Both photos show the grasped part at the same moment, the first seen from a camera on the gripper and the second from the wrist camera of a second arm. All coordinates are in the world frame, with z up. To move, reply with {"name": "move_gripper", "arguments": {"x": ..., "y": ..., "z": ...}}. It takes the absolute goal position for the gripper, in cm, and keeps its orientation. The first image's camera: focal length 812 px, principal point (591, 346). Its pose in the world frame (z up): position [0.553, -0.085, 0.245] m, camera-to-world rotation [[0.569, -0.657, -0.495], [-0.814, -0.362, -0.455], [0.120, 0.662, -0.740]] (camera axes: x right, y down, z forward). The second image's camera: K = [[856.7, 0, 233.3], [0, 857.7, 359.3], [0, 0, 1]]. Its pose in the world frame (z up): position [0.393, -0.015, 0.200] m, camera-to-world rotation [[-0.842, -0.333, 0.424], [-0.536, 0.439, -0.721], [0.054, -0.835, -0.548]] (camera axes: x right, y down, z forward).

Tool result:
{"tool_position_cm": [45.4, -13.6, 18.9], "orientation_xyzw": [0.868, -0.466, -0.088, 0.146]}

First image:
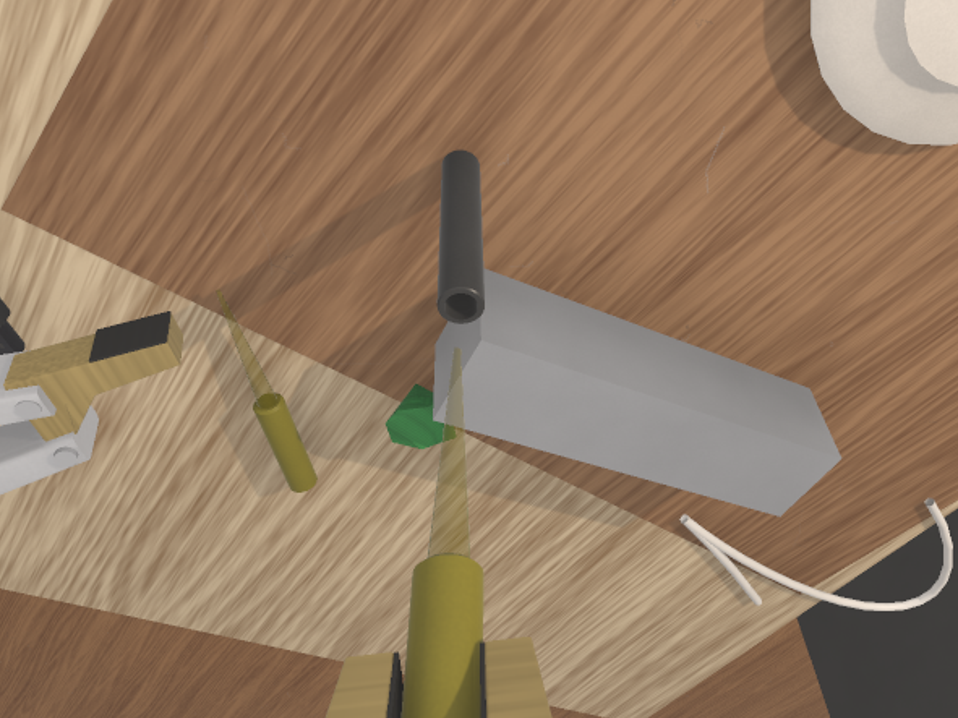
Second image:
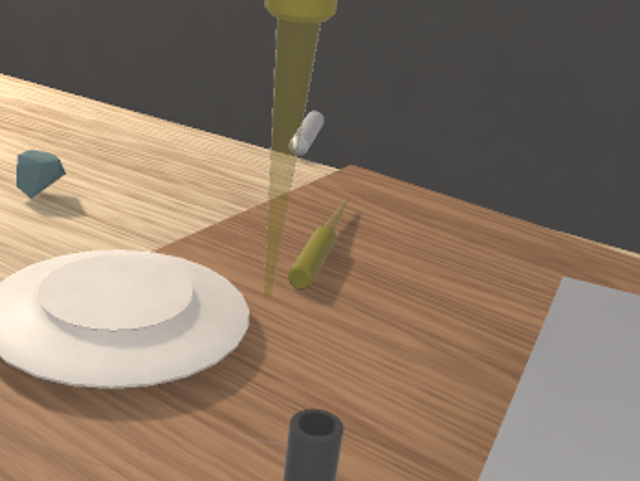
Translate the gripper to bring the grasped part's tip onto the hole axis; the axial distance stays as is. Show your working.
Now at [45.4, -13.6, 18.9]
Move by [-1.0, -0.7, 0.0]
x: 45.4 - 1.0 = 44.4
y: -13.6 - 0.7 = -14.3
z: 18.9 + 0.0 = 18.9
So: {"name": "move_gripper", "arguments": {"x": 44.4, "y": -14.3, "z": 18.9}}
